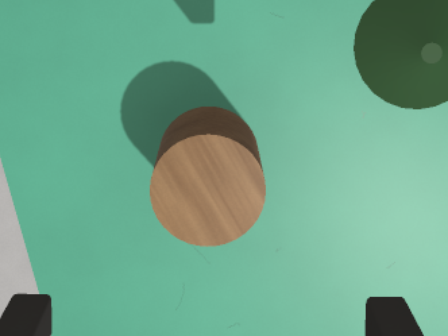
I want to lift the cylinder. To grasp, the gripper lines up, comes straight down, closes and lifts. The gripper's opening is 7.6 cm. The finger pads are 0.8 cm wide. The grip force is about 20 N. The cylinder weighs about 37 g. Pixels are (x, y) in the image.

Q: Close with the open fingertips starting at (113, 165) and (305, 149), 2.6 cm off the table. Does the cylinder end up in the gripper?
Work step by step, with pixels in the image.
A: Way in: clear.
The fingers overlap it by 1.7 cm from their tips.
Width at the pads: 4.1 cm
Once gripped, the pads press on it about 10° from head-on.
Weight: about 37 g
Center of mass: (208, 171), 0.7 cm horizontally from the middle of where it's gripped
The pads can hold that.
Answer: Yes.
